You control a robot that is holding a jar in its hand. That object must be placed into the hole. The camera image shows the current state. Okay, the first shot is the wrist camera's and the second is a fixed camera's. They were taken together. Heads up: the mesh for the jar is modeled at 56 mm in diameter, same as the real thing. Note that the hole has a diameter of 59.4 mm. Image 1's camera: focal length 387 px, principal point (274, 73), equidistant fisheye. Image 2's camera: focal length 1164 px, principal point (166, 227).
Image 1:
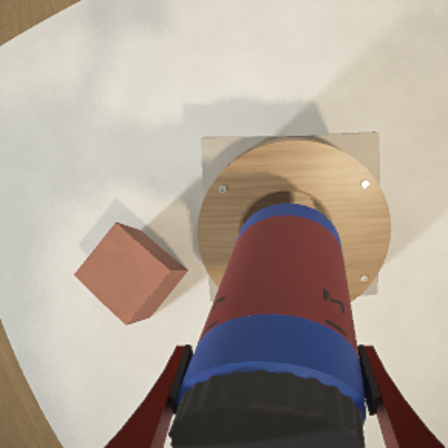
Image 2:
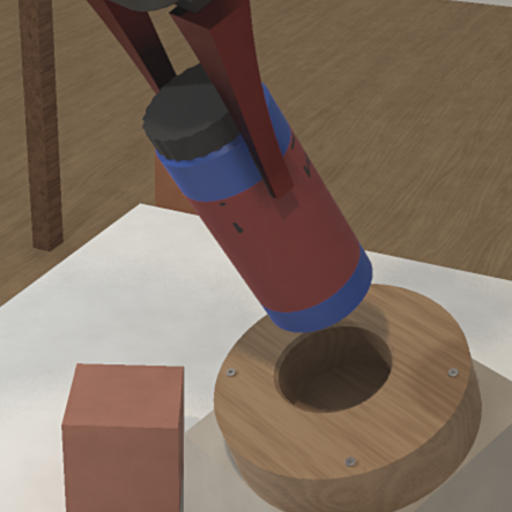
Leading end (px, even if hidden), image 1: (289, 248)
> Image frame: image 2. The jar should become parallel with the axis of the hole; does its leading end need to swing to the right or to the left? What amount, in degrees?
Left, 10°
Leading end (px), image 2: (320, 290)
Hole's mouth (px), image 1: (286, 233)
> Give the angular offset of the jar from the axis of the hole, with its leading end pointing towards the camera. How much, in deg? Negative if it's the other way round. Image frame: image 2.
0
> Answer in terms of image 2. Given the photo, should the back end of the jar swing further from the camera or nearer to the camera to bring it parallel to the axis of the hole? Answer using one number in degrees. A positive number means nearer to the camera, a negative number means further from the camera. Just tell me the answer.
0
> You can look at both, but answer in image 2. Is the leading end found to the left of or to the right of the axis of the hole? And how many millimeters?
Right, 6.3 mm
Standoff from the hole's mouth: 48.0 mm
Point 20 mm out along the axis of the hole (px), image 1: (287, 243)
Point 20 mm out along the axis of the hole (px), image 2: (323, 338)
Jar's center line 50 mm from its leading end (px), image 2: (275, 221)
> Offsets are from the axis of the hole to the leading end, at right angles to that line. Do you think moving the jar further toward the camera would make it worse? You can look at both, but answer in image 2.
No
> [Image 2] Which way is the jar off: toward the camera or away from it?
Away from the camera, 3.1 mm.
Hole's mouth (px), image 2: (333, 365)
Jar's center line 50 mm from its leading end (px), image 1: (283, 302)
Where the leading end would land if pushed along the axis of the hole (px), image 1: (286, 224)
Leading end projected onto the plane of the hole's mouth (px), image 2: (344, 357)
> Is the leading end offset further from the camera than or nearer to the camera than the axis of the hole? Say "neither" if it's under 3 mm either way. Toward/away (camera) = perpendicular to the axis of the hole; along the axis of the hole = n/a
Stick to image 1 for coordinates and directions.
Nearer
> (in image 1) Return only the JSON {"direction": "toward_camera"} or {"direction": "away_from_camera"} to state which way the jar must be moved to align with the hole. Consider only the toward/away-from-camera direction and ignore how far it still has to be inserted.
{"direction": "away_from_camera"}
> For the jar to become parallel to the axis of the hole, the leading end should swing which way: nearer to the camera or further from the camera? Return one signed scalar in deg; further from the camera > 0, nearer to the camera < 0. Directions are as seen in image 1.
+9
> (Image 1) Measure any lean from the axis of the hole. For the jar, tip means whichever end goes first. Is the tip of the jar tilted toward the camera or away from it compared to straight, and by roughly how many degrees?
Toward the camera, 9°
